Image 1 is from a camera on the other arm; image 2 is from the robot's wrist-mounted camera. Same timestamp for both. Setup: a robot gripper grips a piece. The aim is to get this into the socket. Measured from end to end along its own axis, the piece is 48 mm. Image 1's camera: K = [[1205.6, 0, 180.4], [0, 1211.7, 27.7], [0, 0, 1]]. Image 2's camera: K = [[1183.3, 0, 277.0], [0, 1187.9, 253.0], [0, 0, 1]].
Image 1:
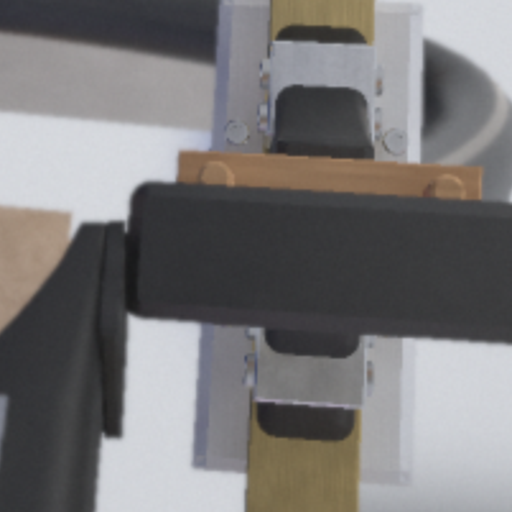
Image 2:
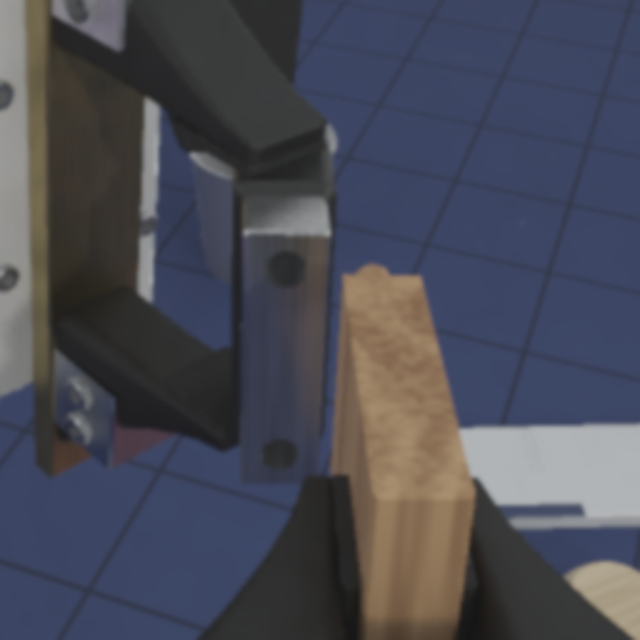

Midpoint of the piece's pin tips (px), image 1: (330, 184)
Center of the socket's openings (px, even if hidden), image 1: (325, 270)
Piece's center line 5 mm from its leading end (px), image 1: (328, 188)
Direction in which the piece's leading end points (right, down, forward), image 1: [-0.07, -0.23, -0.97]
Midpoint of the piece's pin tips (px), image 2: (364, 375)
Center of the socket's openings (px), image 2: (282, 366)
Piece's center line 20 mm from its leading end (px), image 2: (378, 473)
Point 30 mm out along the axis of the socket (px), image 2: (289, 519)
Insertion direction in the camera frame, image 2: [-0.02, -0.48, 0.88]
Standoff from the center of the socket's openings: 2.4 mm
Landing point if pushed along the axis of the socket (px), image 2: (362, 365)
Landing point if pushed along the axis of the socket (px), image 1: (331, 182)
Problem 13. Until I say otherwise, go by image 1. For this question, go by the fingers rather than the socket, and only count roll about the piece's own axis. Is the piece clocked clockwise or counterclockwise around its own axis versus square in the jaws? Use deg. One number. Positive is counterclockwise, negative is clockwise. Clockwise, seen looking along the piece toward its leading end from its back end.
0
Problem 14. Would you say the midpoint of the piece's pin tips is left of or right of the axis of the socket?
Right
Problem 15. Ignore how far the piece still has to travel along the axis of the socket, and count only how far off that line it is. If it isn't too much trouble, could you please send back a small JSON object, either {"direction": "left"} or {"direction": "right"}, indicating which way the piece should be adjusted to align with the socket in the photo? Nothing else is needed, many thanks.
{"direction": "left"}
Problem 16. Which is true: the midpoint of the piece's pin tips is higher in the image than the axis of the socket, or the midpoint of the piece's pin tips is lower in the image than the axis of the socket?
Higher
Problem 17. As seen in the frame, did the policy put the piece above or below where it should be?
Above
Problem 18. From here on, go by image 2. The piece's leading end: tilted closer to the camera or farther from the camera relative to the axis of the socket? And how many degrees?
0°
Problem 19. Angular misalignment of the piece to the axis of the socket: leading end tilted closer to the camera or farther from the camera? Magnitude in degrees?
0°
